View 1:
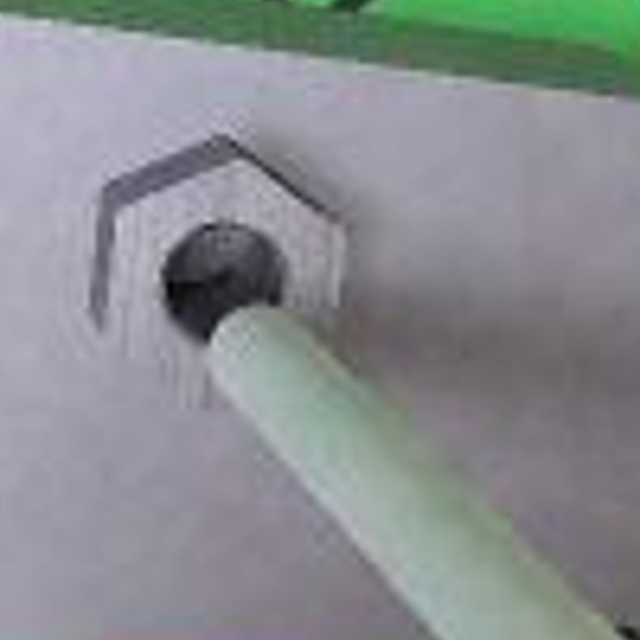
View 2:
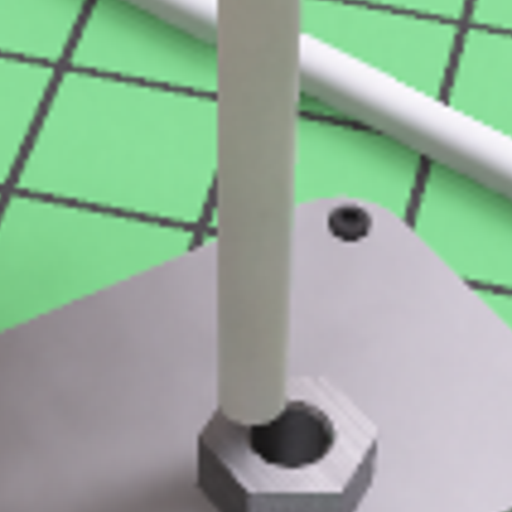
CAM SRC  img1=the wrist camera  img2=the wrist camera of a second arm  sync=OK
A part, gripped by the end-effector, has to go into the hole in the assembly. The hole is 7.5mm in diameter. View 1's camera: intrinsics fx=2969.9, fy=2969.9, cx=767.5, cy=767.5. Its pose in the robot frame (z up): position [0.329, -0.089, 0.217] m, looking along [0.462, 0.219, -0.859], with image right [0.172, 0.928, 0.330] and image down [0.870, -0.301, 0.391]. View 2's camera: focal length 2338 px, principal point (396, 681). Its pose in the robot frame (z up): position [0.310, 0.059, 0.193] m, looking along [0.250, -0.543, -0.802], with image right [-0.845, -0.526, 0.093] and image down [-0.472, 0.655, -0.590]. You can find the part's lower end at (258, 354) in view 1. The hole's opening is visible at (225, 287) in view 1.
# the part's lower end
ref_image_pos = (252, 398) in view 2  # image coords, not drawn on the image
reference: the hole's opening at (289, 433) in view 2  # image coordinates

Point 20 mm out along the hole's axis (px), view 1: (285, 374)
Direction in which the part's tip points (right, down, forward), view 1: [-0.38, -0.37, 0.85]
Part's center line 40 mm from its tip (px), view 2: (258, 68)
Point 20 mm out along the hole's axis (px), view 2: (302, 277)
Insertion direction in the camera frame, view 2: [-0.09, 0.59, 0.80]
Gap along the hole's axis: 2.8 mm
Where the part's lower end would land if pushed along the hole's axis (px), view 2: (250, 418)
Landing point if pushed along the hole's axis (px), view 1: (250, 342)

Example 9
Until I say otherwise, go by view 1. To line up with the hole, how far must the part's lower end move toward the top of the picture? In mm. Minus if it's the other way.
3.7

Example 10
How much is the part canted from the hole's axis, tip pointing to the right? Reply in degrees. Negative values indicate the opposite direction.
-3
